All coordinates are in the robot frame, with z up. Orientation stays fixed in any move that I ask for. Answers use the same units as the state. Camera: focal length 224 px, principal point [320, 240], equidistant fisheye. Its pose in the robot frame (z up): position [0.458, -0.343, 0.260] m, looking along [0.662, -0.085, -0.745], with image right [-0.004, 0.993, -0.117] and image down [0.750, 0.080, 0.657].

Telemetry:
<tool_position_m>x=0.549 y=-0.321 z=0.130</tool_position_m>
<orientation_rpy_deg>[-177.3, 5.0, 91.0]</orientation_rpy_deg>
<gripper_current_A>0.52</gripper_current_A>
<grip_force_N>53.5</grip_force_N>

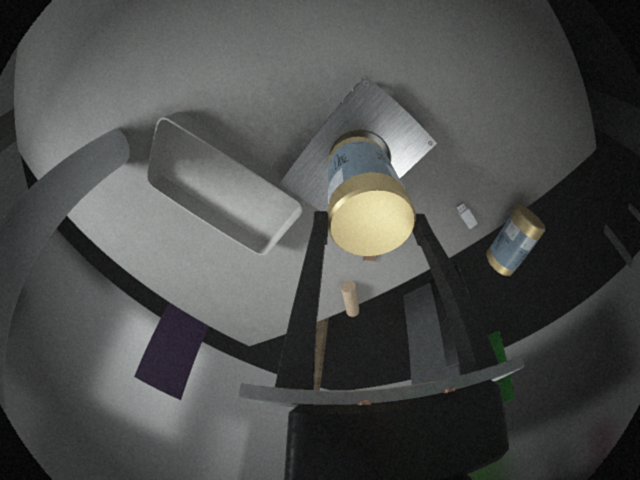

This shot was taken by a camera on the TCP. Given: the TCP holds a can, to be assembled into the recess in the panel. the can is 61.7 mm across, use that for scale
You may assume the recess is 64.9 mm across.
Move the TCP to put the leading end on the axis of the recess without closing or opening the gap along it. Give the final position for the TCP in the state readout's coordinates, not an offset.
x=0.549 y=-0.317 z=0.130
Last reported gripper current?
0.52 A
